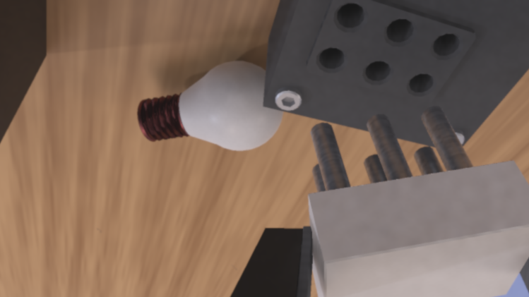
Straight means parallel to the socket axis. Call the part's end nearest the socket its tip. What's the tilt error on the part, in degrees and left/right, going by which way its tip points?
11° left
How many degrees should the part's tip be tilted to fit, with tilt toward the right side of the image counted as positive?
11°
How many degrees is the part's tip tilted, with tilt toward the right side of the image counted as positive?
-11°
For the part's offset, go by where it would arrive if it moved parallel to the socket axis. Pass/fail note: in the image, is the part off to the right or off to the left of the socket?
Off to the left
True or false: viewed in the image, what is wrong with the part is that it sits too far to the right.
False
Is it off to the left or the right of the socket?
left
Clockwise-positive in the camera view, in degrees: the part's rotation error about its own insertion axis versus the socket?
-20°
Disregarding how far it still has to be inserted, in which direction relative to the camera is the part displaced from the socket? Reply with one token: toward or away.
away
